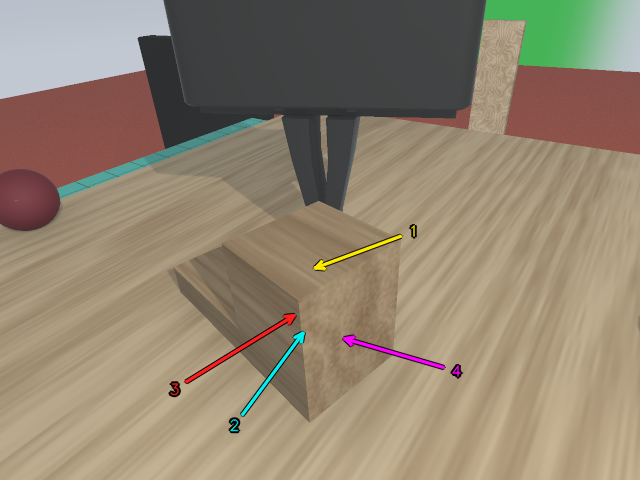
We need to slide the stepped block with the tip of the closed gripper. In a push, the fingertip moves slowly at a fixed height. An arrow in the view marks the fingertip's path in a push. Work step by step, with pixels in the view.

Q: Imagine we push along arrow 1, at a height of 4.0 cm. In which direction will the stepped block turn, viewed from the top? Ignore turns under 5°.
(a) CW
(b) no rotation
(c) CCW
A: Center of mass: [292, 298]
Path: [400, 236] to [315, 267]
Looking along the push, its line passes 0.8 cm left of the center of mass.
Pushing on the left turns it clockwise.
Answer: a
